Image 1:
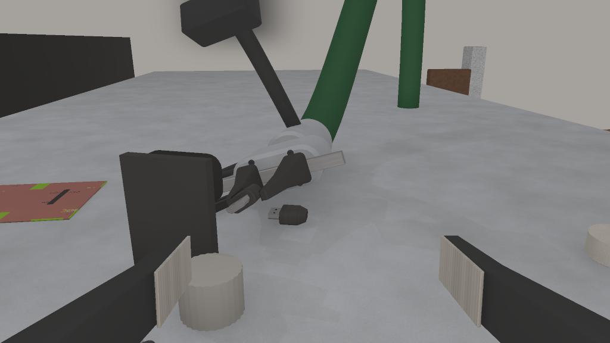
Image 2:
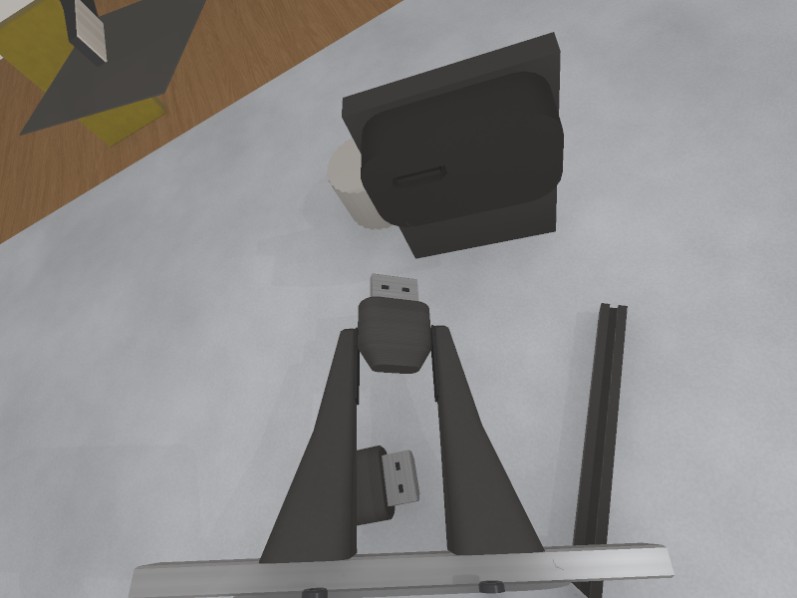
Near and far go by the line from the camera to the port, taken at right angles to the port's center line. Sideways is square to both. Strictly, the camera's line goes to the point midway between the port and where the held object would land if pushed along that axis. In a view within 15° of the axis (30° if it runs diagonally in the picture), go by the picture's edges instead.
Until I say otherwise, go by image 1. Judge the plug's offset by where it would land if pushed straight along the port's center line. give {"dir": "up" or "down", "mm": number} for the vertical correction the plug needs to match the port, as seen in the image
{"dir": "up", "mm": 30.3}
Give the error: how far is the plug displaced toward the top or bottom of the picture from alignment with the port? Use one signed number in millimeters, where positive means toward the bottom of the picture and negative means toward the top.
+30.3 mm
